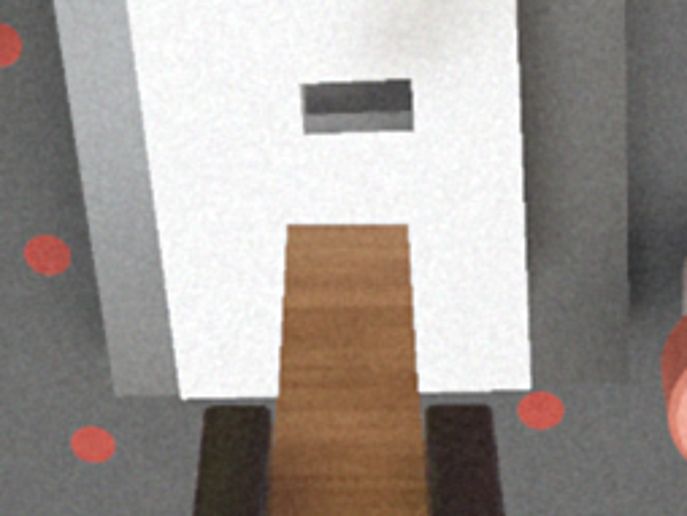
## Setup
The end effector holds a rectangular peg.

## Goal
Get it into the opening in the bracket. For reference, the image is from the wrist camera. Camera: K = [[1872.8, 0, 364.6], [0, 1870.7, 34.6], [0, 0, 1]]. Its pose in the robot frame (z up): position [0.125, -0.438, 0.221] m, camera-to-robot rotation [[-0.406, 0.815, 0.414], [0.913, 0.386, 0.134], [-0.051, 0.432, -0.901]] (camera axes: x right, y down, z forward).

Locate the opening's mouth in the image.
(357, 107)
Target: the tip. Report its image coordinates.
(347, 250)
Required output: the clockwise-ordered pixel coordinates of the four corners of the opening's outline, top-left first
(297, 82), (412, 77), (415, 131), (302, 135)
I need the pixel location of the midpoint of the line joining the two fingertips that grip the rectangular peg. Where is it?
(348, 487)
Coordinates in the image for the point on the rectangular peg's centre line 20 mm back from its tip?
(348, 362)
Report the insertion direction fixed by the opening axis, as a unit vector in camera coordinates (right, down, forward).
[0.05, -0.43, 0.90]
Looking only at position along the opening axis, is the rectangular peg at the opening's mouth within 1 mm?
no
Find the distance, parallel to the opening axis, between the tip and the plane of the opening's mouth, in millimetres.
23.9 mm
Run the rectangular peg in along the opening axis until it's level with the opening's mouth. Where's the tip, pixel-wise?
(359, 140)
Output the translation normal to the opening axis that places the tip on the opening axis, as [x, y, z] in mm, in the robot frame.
[-3.8, -2.0, 0.0]
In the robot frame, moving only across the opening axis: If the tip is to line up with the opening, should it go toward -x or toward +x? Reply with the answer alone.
-x
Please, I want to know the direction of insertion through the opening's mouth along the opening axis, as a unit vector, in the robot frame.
[0.00, 0.00, -1.00]
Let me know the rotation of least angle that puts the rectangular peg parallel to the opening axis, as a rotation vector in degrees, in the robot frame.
[3, 2, 0]
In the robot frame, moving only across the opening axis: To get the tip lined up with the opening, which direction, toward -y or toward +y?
-y
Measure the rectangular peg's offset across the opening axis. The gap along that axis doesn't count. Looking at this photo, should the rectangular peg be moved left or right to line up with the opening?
It should be moved left.
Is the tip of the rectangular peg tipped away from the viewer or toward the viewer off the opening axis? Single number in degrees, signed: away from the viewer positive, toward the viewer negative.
1
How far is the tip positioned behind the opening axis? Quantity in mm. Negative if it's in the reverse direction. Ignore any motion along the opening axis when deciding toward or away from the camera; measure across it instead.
4.3
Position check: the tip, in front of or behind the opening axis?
behind
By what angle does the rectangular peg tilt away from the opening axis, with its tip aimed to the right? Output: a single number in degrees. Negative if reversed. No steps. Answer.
-3
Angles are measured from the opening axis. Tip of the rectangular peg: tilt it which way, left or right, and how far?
3° to the right
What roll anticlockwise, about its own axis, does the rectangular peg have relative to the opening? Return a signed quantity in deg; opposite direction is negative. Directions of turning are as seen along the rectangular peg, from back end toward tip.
-4
